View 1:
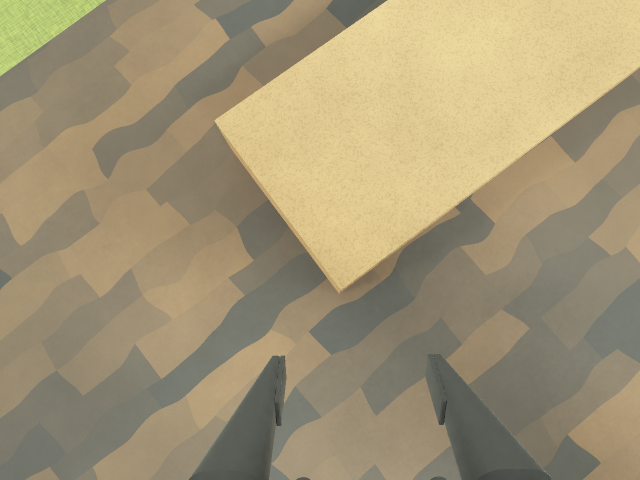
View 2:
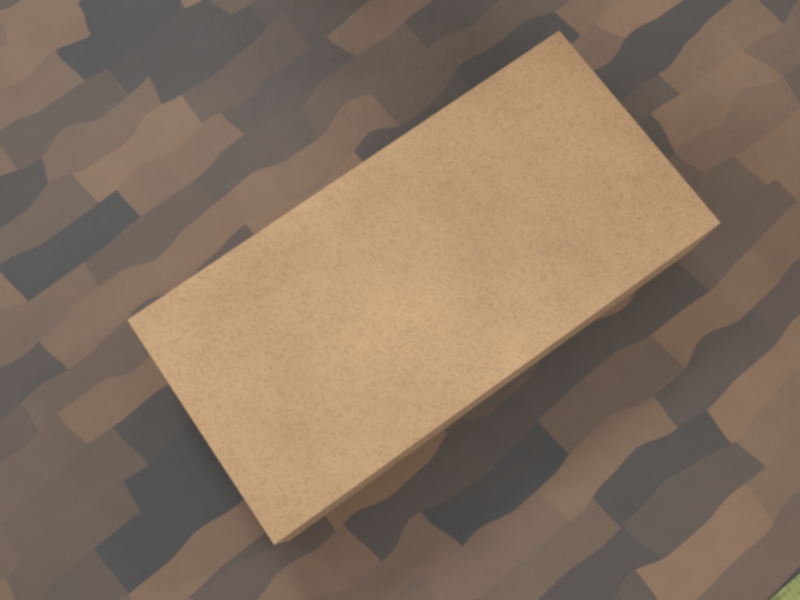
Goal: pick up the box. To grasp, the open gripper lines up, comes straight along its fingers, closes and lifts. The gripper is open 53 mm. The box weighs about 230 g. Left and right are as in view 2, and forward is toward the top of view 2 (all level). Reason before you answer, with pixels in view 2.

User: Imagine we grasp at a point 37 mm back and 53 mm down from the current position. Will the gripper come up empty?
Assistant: Open fingertips: (484, 64) and (604, 64)
Their height above the table: 24 mm
Way in: clear.
The fingers overlap it by 17 mm from their tips.
They only catch its edge, so the first finger pushes it aside.
Answer: Yes.
